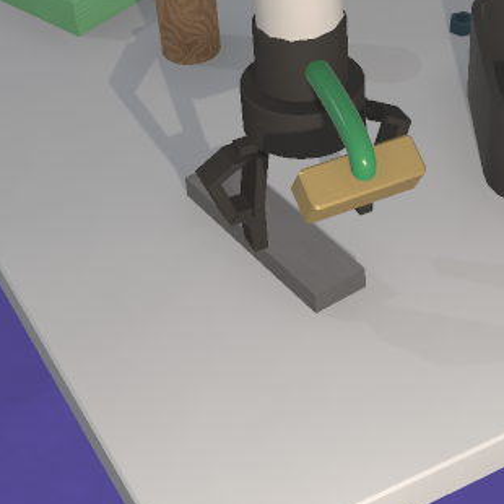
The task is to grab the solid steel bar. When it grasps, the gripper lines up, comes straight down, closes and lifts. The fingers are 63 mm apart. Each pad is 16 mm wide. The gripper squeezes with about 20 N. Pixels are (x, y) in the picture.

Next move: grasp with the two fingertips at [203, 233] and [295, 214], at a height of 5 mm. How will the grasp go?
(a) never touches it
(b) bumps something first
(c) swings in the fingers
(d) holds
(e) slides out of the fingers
c
